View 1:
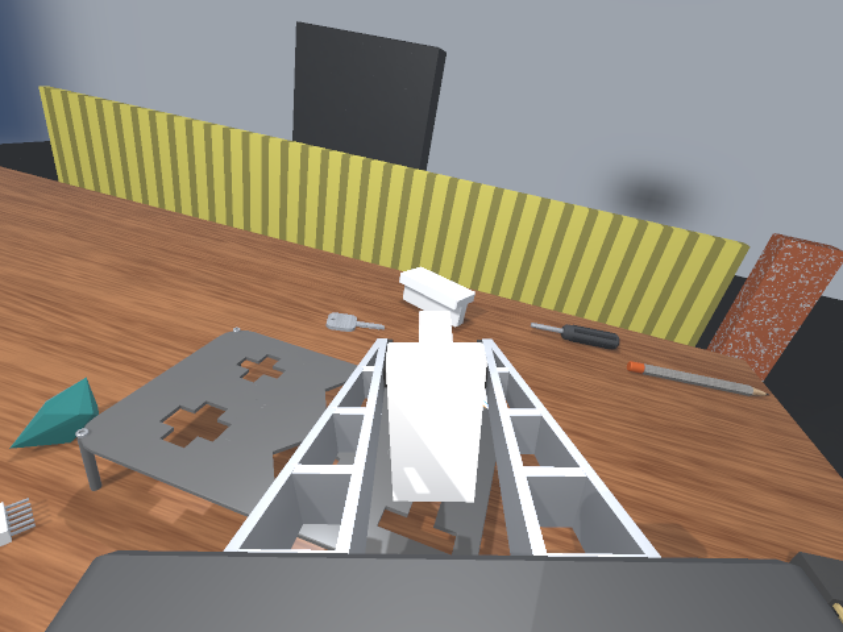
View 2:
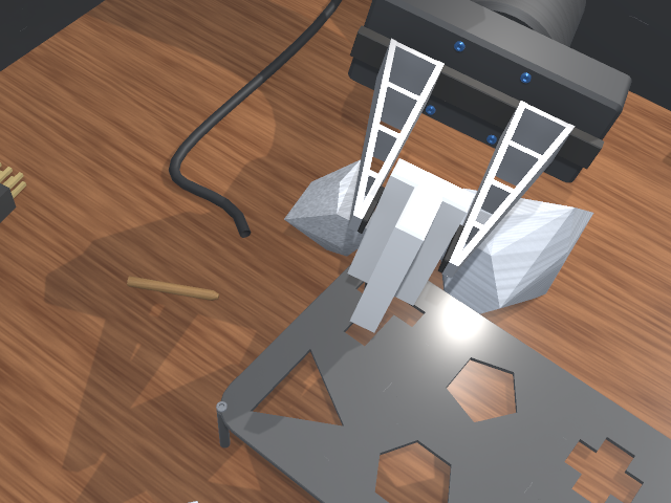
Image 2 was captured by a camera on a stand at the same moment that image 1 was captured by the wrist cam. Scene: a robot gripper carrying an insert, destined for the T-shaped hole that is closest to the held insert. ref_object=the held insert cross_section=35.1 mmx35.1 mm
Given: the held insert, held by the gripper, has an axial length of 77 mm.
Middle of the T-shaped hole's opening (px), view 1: (424, 508)
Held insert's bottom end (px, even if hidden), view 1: (433, 470)
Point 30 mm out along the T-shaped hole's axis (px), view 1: (436, 464)
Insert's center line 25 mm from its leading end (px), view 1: (433, 431)
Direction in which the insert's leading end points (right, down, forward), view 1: [0.00, 0.87, 0.50]
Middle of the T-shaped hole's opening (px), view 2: (376, 315)
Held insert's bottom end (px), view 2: (374, 300)
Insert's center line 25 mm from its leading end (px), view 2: (389, 272)
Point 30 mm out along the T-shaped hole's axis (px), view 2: (381, 280)
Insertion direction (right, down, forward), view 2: [-0.06, 0.60, 0.80]
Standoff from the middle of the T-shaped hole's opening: 20.1 mm
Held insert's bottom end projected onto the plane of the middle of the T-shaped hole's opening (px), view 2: (371, 323)
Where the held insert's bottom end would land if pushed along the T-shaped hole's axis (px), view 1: (425, 499)
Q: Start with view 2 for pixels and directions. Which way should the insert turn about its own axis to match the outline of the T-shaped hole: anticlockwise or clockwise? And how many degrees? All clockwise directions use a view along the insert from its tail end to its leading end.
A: Clockwise, 16 deg
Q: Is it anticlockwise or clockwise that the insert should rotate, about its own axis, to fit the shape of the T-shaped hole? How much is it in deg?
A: Clockwise, 16 deg
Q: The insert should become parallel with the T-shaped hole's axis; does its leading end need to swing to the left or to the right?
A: Right
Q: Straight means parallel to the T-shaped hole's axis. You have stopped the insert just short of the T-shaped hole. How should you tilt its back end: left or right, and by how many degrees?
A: Left, 10°
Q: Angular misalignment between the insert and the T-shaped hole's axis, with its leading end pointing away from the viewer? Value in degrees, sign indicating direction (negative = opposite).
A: 0
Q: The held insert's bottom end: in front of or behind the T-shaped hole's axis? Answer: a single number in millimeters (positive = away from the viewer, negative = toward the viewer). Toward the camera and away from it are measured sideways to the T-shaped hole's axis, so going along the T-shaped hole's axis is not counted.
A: -5.1
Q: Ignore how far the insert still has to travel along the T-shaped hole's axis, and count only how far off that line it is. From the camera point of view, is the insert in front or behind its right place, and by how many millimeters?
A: In front, 5.1 mm
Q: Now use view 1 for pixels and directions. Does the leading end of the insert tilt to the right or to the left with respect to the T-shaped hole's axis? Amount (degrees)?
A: Right, 9 deg
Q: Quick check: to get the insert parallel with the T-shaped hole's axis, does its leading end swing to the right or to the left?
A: Left
